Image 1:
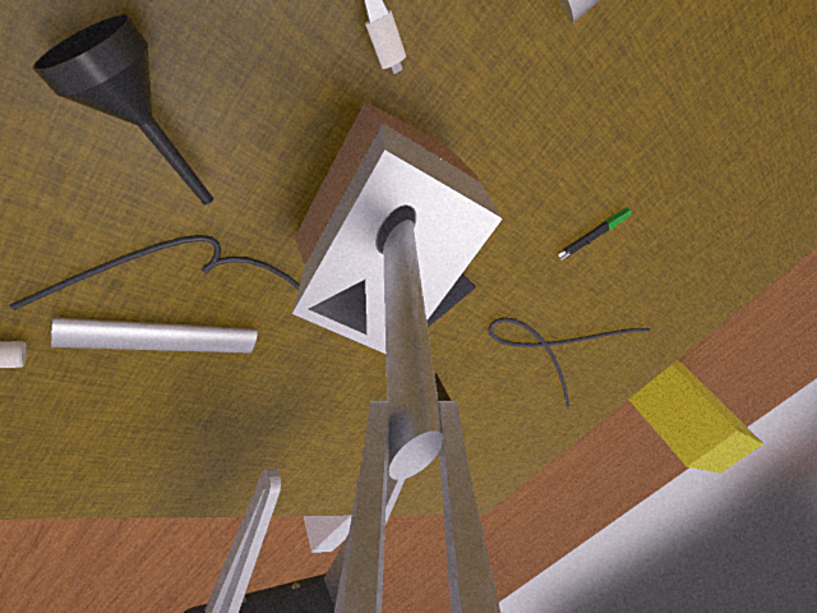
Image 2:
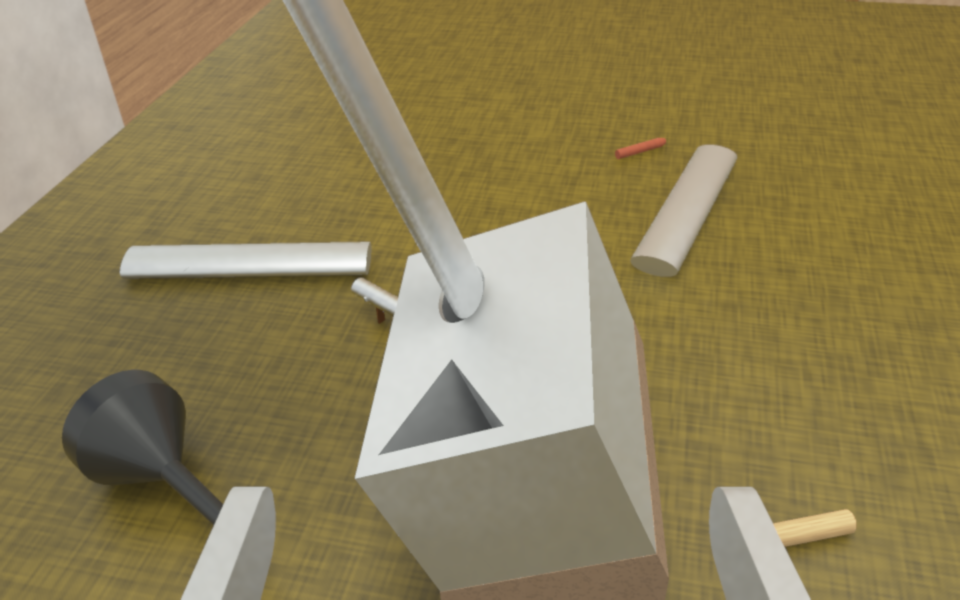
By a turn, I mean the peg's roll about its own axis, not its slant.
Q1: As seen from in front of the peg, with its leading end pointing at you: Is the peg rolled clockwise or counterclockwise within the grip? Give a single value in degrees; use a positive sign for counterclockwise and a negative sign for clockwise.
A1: +29.5
